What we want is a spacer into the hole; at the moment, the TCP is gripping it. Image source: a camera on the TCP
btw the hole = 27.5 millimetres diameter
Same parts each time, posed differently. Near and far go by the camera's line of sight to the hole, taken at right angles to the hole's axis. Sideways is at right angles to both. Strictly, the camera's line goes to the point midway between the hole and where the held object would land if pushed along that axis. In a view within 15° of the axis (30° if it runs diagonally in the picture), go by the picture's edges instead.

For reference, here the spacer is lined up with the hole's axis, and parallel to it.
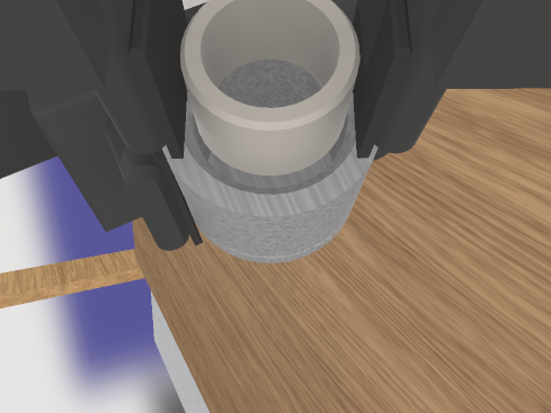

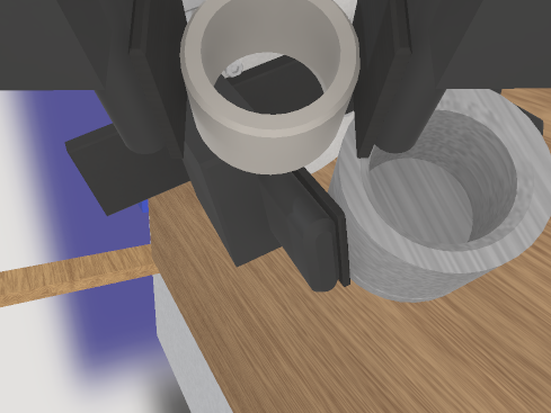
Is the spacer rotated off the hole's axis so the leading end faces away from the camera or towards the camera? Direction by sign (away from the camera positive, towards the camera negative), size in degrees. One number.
3
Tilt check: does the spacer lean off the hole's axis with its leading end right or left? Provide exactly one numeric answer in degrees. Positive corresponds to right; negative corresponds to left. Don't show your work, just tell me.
-3
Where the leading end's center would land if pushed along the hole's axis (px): [268, 128]
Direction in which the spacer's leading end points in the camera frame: [-0.03, 0.20, 0.98]
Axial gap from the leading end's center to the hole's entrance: 8.0 mm

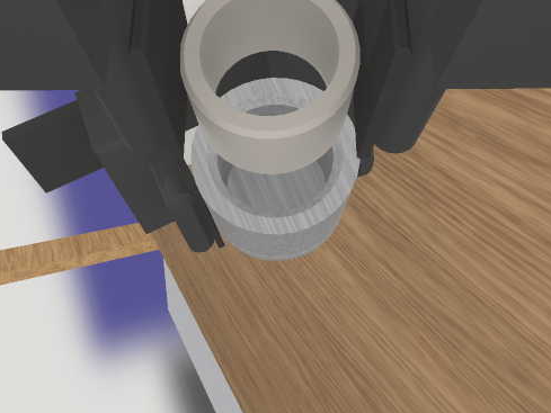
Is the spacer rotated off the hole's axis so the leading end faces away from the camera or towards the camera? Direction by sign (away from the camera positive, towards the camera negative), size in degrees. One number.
2
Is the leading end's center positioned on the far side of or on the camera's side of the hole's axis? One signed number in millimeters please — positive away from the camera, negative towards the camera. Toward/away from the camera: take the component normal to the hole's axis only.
-4.1
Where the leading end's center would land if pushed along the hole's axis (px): [274, 169]
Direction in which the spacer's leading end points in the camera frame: [0.03, 0.18, 0.98]
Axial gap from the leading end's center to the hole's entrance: 28.1 mm

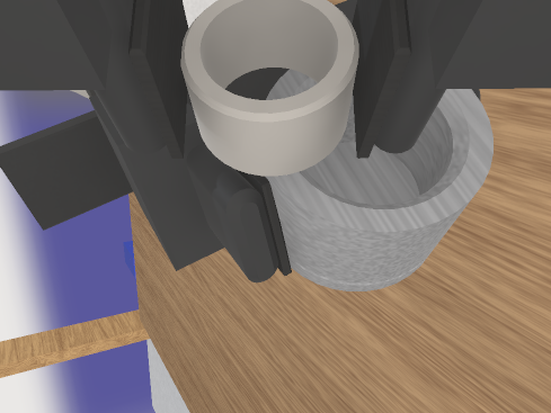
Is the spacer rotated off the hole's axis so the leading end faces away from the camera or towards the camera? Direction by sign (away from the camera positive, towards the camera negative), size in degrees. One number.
2
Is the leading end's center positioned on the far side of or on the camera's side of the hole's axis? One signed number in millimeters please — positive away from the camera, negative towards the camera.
0.3
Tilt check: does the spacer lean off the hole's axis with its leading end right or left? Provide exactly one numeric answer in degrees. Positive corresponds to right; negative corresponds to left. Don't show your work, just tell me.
2
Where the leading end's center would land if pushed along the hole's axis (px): [272, 114]
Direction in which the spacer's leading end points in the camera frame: [0.04, 0.37, 0.93]
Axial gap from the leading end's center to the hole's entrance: 0.7 mm

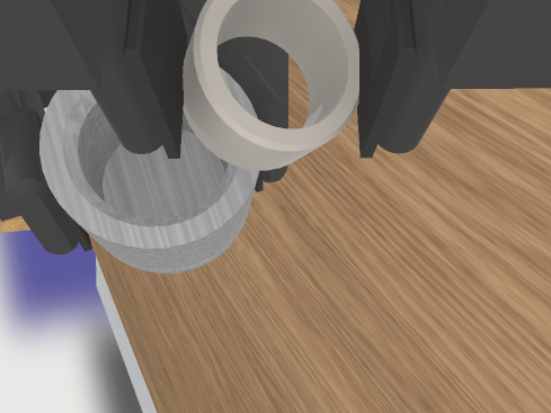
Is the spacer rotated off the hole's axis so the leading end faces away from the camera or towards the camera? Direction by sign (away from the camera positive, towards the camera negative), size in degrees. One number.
10
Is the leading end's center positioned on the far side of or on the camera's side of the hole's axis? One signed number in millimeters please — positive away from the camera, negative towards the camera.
4.7
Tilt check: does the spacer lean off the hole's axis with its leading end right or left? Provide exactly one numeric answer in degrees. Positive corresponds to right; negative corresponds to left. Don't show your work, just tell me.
-11
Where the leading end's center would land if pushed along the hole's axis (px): [251, 118]
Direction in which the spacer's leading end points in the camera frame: [-0.32, 0.01, 0.95]
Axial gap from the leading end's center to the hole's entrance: 8.3 mm

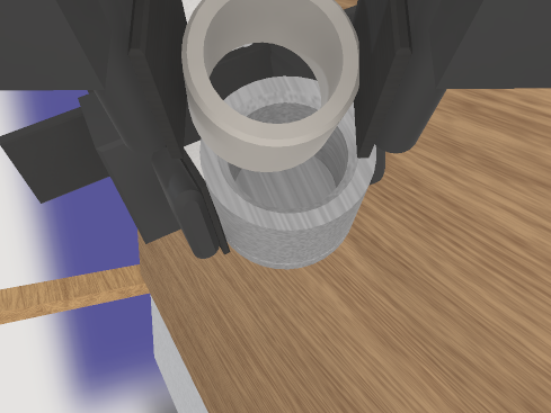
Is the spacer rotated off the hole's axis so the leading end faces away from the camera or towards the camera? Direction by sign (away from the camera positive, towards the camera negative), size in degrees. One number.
14
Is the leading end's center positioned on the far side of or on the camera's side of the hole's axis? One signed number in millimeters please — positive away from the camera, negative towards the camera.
-5.1
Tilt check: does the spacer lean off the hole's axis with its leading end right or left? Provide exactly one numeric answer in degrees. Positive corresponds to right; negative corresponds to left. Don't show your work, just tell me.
-7
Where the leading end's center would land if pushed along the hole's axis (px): [265, 168]
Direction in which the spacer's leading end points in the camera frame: [-0.11, 0.07, 0.99]
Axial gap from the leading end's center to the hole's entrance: 23.7 mm
